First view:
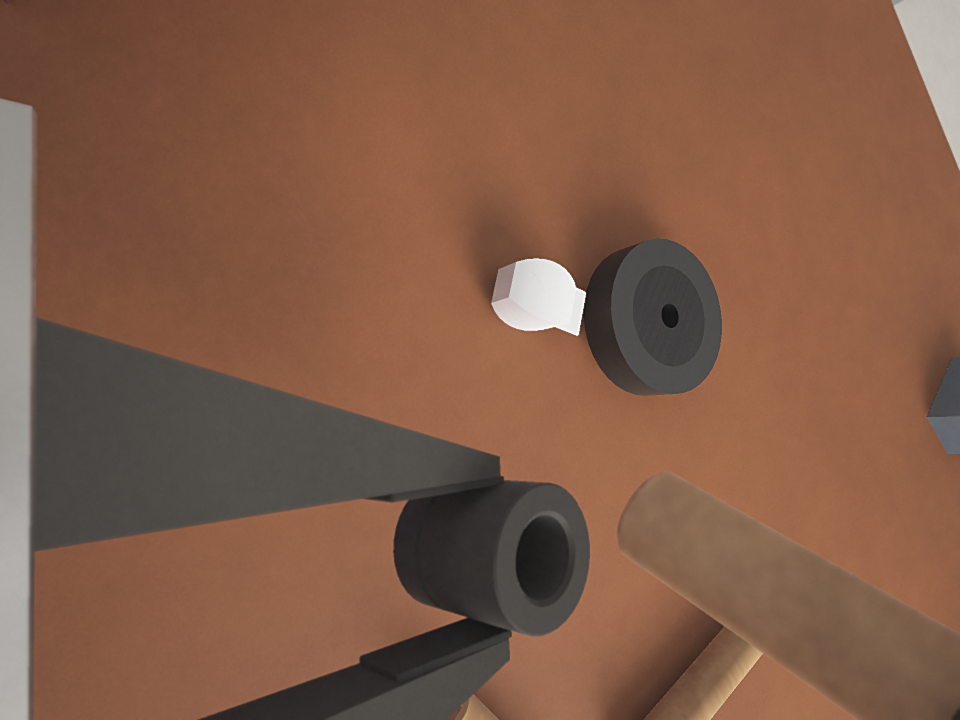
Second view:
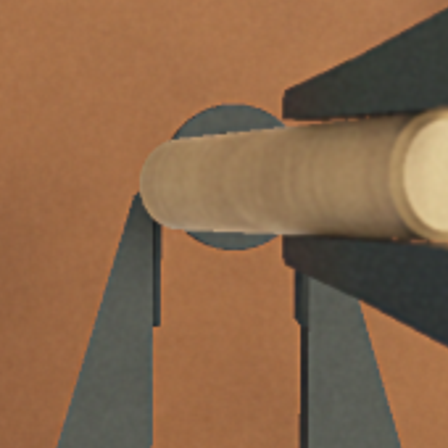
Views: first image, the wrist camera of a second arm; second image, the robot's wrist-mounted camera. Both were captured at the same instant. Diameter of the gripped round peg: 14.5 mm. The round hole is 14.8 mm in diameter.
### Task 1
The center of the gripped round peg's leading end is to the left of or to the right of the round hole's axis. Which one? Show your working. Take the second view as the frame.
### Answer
Leading end at (177, 184), round hole at (234, 177)
Gap along the axis ≈ 21.1 mm
Pushed straight in, it lands at (176, 184)
Its miss has a component of 57.4 px to the left
Scale that way ≈ 5.59 px/mm
Offset = 57.4 / 5.59 = 10.3 mm
=> Left
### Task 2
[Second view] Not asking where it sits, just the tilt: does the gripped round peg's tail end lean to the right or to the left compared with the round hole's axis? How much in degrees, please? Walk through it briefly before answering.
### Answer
Leading end at (177, 184)
50 mm back along its center line: (363, 178)
If it were straight, that would be at (180, 183)
The difference has a component of 186.7 px to the right
At about 8.38 px/mm, that's 186.7 / 8.38 = 22.3 mm
Its tail end leans asin(22.3 / 50) = 26° that way, so its leading end points to the left
=> Right, 26°
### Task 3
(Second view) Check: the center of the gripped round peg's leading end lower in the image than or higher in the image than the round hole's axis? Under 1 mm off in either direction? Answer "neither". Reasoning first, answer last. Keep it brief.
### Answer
Leading end at (177, 184), round hole at (234, 177)
Gap along the axis ≈ 21.1 mm
Pushed straight in, it lands at (176, 184)
Its miss has a component of 7.6 px toward the bottom of the picture
Scale that way ≈ 5.59 px/mm
Offset = 7.6 / 5.59 = 1.4 mm
=> Lower
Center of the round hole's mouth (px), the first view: (546, 558)
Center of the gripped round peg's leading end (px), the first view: (642, 510)
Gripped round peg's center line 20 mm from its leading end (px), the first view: (767, 588)
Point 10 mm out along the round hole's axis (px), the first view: (593, 566)
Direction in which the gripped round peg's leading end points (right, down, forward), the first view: [-0.66, -0.36, 0.66]
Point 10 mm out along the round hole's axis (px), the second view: (237, 176)
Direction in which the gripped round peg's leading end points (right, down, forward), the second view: [-0.48, 0.02, 0.88]
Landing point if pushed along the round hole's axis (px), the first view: (538, 500)
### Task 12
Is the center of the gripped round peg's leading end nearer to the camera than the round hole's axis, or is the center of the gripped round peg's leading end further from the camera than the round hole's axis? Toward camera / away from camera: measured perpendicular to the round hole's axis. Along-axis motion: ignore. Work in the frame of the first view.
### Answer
Nearer
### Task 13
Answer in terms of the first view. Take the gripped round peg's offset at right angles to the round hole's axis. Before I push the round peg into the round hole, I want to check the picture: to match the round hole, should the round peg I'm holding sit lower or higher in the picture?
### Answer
lower
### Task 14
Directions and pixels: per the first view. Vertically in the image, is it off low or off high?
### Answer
High
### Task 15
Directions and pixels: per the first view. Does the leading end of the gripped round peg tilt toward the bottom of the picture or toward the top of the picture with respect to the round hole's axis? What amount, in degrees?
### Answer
Up, 25°
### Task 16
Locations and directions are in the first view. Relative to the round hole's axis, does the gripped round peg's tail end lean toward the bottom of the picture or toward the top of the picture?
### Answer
Down
